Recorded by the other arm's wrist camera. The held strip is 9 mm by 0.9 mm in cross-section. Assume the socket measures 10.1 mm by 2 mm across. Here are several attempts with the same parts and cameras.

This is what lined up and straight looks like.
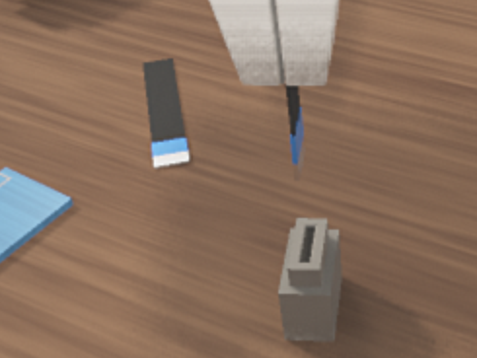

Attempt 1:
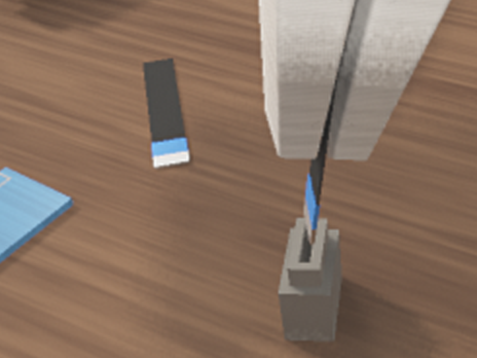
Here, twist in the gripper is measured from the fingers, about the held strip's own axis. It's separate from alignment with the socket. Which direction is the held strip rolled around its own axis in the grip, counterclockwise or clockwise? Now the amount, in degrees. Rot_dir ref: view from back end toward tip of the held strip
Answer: clockwise, 2.2°
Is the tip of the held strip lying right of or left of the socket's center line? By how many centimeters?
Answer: right, 0.05 cm
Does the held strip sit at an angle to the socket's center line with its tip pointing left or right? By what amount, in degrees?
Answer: left, 9.4°
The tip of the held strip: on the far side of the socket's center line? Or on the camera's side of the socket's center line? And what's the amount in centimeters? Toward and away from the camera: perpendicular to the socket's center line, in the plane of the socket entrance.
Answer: camera's side, 0.20 cm
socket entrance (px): (307, 243)
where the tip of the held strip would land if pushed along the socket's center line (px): (311, 249)

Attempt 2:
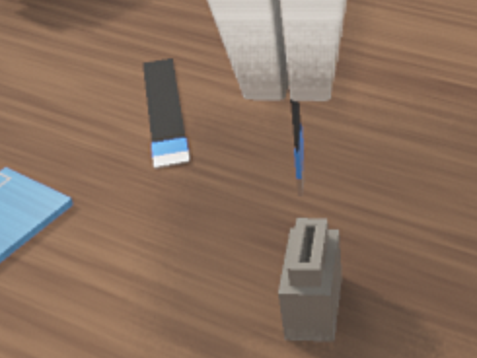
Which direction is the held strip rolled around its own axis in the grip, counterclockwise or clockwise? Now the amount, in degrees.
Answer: counterclockwise, 4.0°
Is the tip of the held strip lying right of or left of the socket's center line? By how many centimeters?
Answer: 0.00 cm
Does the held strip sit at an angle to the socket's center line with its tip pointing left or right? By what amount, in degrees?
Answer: left, 0.5°
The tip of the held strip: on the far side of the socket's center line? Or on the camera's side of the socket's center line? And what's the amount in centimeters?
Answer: far side, 0.03 cm
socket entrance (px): (307, 243)
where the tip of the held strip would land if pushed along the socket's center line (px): (308, 242)

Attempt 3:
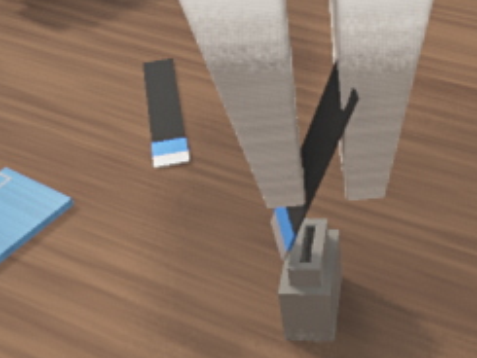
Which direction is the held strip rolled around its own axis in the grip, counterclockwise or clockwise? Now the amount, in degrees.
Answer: counterclockwise, 11.5°
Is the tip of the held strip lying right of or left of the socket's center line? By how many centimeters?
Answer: left, 0.58 cm
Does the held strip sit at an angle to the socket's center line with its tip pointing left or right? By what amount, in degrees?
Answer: left, 16.0°
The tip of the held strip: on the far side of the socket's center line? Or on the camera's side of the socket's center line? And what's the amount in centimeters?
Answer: camera's side, 0.02 cm
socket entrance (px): (307, 243)
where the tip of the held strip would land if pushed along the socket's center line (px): (279, 247)
